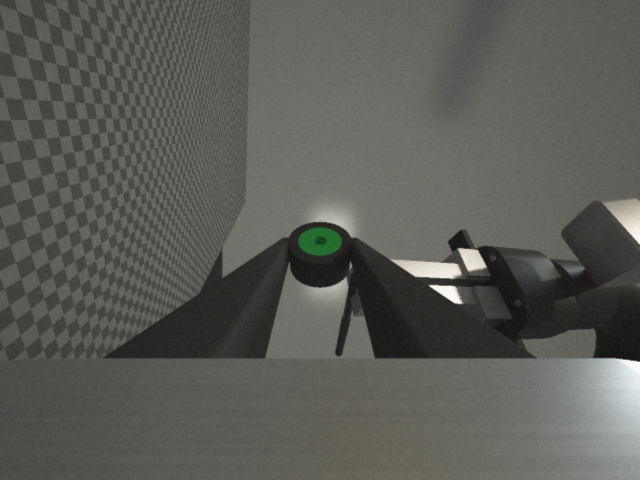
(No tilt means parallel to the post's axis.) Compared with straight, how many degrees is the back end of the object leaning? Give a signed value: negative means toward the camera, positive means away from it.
+13°
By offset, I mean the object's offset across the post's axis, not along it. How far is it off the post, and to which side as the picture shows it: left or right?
20.7 mm to the left
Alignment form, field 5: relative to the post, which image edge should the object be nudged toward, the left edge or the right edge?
Right edge
